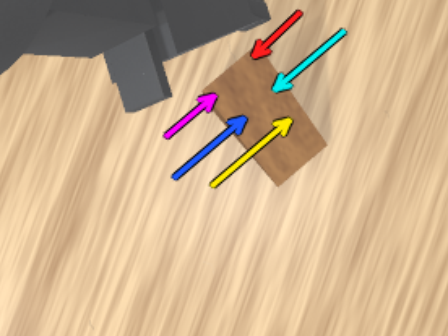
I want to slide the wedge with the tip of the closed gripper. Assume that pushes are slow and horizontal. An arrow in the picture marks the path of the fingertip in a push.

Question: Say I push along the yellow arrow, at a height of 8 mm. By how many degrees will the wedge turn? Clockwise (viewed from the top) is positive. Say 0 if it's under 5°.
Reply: -52
